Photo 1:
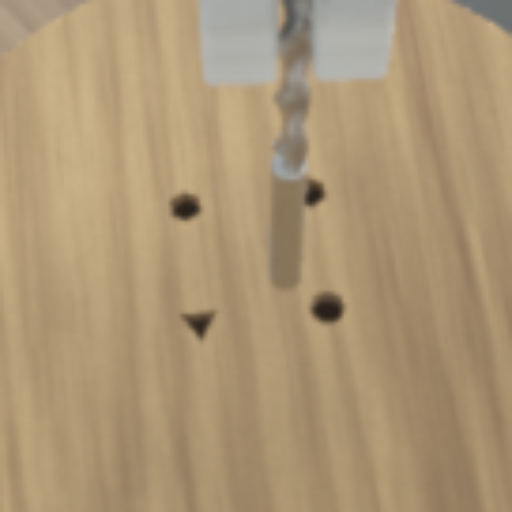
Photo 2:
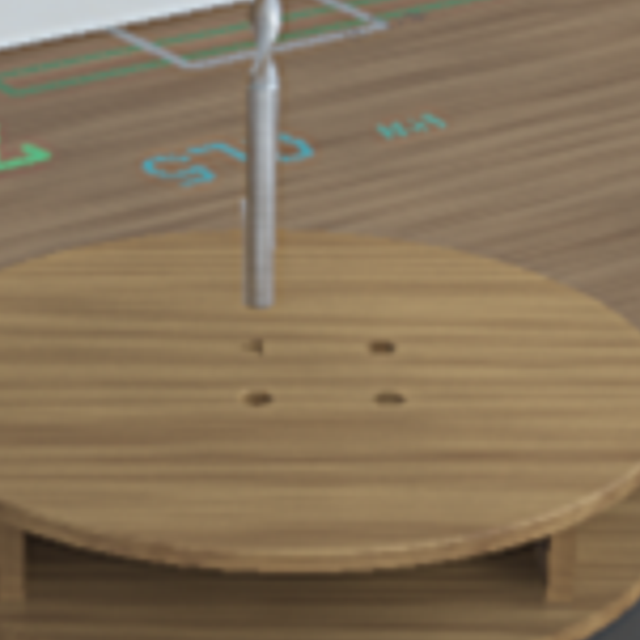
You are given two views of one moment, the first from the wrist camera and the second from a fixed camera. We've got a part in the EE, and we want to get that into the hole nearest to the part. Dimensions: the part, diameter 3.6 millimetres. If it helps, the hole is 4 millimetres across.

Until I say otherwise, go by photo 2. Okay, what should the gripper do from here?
Move the part 5.1 mm nearer to the camera. Then slide it straight in.
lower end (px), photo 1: (285, 277)
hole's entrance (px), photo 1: (327, 307)
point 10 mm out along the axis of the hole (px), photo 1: (330, 273)
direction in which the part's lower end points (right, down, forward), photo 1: [0.05, 0.38, 0.92]
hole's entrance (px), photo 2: (255, 398)
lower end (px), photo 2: (257, 305)
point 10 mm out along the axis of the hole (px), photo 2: (257, 320)
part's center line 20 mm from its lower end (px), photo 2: (261, 145)
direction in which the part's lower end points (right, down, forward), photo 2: [-0.04, 0.91, 0.41]
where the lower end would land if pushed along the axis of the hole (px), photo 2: (256, 380)
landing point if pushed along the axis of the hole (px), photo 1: (284, 311)
